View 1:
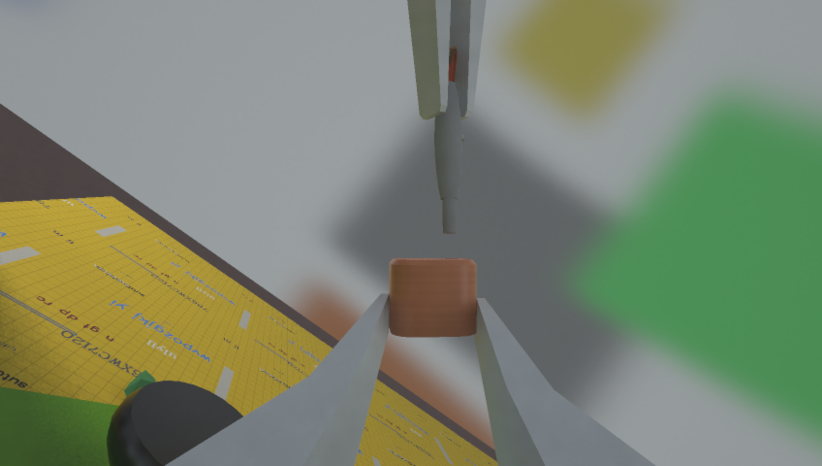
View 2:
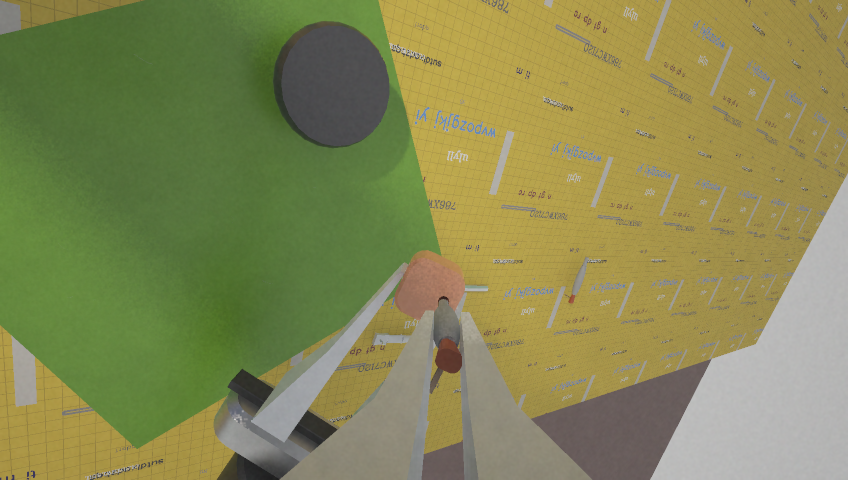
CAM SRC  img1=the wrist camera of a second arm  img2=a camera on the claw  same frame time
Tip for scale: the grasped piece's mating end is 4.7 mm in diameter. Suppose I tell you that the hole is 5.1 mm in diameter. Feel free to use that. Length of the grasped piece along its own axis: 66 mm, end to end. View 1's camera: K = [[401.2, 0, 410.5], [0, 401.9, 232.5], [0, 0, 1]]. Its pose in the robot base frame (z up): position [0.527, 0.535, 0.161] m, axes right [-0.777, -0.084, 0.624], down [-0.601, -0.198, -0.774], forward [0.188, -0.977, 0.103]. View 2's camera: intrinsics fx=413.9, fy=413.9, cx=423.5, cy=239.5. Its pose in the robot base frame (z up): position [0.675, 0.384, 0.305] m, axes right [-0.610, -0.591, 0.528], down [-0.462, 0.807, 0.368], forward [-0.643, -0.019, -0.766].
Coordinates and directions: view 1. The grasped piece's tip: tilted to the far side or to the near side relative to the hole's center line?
Near side
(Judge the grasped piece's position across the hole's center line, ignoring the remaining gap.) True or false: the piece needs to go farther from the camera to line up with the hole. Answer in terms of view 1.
False
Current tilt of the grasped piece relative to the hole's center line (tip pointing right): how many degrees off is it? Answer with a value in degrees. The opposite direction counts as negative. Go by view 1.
1
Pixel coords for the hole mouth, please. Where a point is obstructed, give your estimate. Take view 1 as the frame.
[452, 259]
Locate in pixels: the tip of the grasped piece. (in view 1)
[449, 233]
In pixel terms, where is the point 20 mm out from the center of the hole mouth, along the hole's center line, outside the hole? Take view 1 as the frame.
[452, 200]
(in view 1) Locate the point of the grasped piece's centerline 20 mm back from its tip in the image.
[448, 176]
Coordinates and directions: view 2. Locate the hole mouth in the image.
[443, 301]
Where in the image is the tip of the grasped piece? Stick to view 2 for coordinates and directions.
[443, 304]
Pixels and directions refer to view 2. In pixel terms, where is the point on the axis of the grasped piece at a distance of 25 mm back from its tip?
[445, 320]
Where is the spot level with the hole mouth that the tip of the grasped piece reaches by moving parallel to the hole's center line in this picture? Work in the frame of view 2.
[443, 298]
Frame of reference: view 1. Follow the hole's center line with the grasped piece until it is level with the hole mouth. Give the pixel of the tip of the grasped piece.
[449, 258]
